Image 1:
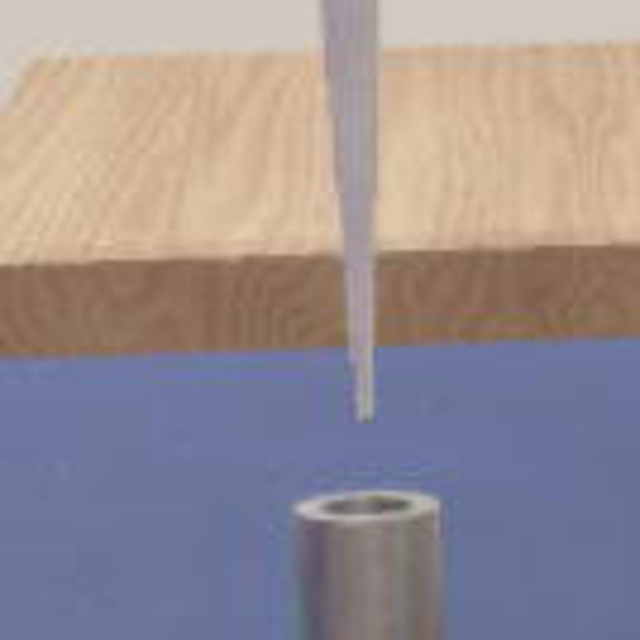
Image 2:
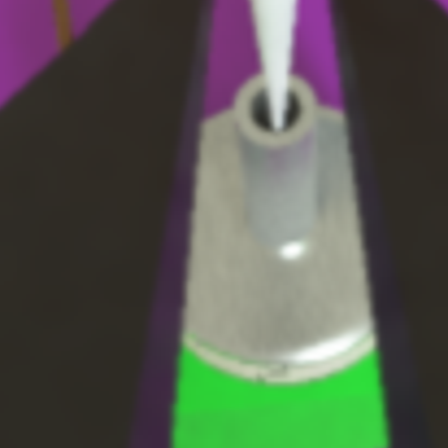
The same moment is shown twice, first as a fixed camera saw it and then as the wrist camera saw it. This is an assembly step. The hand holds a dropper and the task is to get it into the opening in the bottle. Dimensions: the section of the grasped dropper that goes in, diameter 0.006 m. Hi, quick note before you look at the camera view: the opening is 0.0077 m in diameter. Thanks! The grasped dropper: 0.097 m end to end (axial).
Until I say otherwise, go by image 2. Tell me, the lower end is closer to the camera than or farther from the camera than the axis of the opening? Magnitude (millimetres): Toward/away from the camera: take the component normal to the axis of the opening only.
closer, 6 mm
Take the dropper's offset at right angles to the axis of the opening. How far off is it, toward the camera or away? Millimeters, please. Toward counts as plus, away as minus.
+6 mm
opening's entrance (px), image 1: [366, 506]
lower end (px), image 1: [364, 416]
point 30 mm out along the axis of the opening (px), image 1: [353, 153]
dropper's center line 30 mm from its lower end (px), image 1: [351, 65]
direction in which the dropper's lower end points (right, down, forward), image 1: [0.01, 0.99, 0.16]
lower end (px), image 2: [278, 125]
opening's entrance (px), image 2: [275, 108]
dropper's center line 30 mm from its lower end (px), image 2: [273, 23]
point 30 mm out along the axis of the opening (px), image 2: [271, 8]
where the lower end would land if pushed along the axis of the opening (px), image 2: [278, 144]
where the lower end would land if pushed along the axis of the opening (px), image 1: [367, 492]
